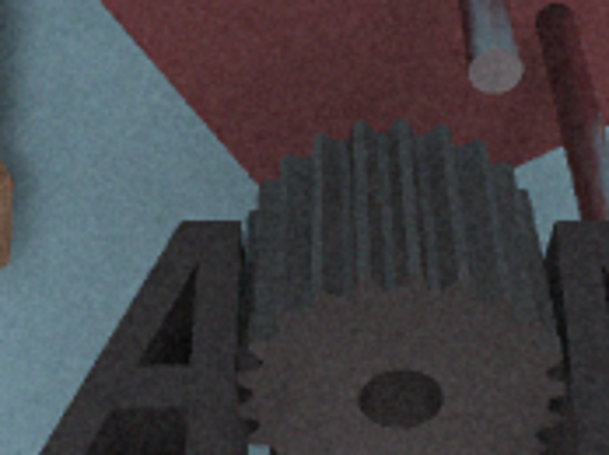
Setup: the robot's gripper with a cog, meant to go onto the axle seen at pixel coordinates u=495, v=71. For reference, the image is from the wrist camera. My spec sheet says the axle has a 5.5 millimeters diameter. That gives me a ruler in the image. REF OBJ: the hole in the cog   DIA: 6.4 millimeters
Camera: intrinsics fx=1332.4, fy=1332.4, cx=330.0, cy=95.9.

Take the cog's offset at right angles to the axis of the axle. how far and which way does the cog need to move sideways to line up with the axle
11 mm right

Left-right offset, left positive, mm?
11 mm

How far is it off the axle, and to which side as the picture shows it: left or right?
11 mm to the left
